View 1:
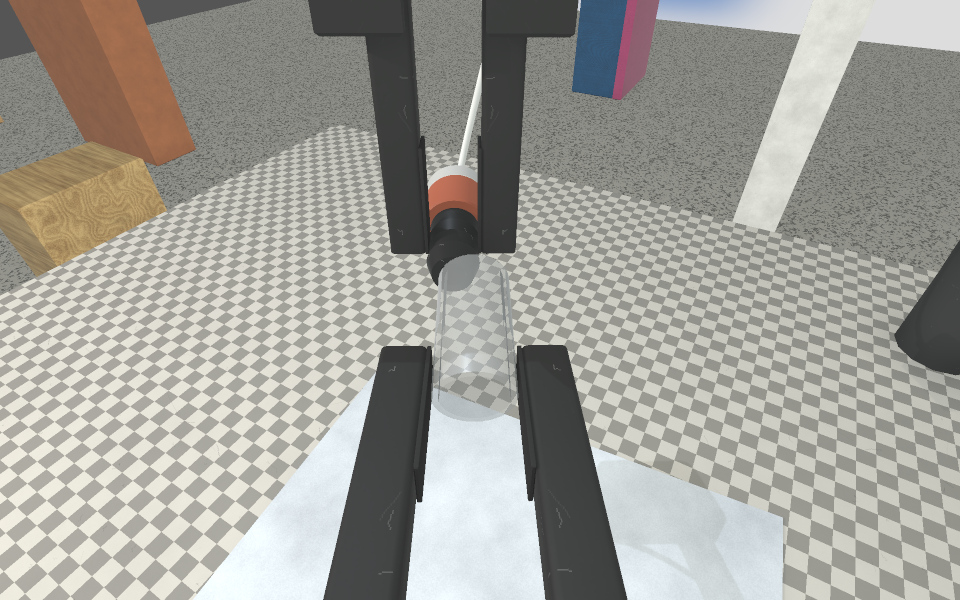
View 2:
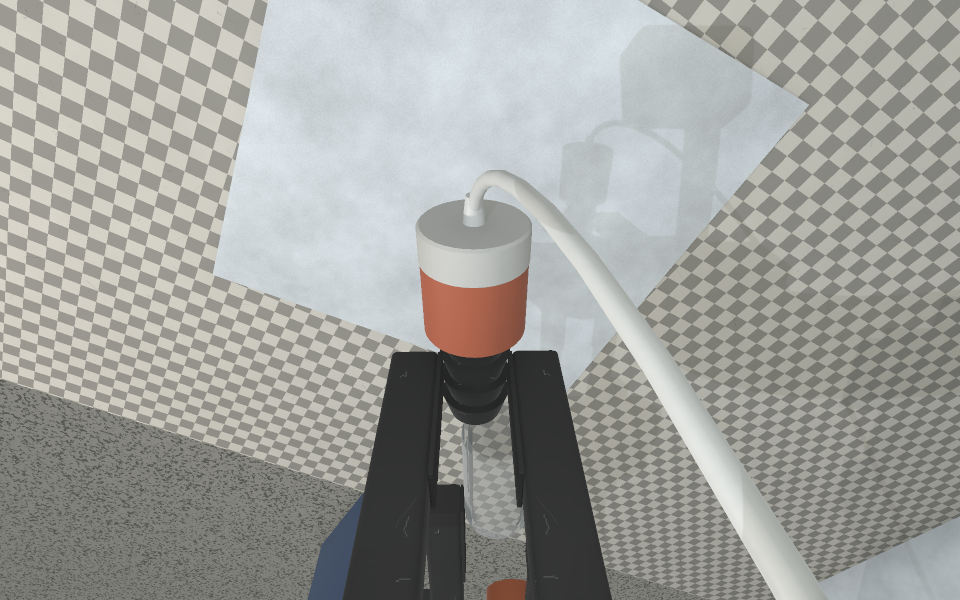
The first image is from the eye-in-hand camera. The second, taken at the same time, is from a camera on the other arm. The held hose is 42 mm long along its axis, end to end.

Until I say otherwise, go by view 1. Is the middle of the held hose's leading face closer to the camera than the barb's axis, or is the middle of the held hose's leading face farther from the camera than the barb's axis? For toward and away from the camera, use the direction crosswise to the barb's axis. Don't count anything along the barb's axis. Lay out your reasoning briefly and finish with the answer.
View 1: leading end at [473, 280], barb at [452, 274]
View 2: leading end at [500, 431], barb at [475, 405]
Let g be the gap along the axis, d the offset away from view 1's camera, and s the offset to the right in view 1
s ≈ 6.6 mm
In view 1 it looks 1.5 mm out along the axis: 0.59 g + 0.8 d - 0.03 s = 1.5
In view 2 it looks 7.1 mm out along the axis: 0.68 g - 0.73 d - 0.03 s = 7.1
Solving: g = 7.3 mm, d = -3.2 mm
So: Closer

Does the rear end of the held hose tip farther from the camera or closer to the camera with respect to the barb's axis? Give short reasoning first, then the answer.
Leading end at [473, 280]
30 mm back along its center line: [474, 359]
If it were straight, that would be at [474, 351]
The difference has a component of 8.3 px farther from the camera
At about 2.74 px/mm, that's 8.3 / 2.74 = 3.0 mm
Its rear end leans asin(3.0 / 30) = 6° that way, so its leading end points closer to the camera
So: Farther

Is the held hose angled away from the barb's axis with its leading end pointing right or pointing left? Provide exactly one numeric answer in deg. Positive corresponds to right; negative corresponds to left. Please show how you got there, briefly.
Leading end at [473, 280]
30 mm back along its center line: [474, 359]
If it were straight, that would be at [474, 351]
The difference has a component of 0.6 px right
At about 3.89 px/mm, that's 0.6 / 3.89 = 0.2 mm
Its rear end leans asin(0.2 / 30) = 0° that way
So: 0
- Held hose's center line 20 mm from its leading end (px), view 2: [498, 470]
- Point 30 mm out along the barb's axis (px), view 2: [476, 474]
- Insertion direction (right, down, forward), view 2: [0.00, -0.83, -0.56]
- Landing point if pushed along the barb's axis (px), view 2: [500, 413]
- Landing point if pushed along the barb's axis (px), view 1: [473, 266]
